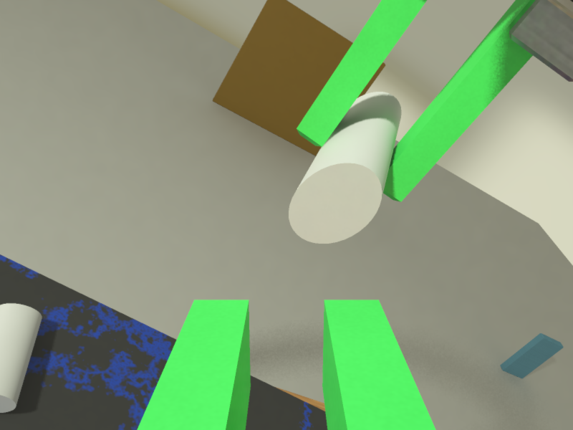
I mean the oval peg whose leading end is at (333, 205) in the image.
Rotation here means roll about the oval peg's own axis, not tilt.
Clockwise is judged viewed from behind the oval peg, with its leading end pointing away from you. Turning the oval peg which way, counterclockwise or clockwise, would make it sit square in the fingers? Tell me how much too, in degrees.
clockwise, 12°
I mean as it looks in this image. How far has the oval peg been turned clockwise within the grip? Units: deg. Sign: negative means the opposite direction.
+12
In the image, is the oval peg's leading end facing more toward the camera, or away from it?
toward
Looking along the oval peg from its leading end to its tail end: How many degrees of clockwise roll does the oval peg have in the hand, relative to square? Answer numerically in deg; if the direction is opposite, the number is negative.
+12
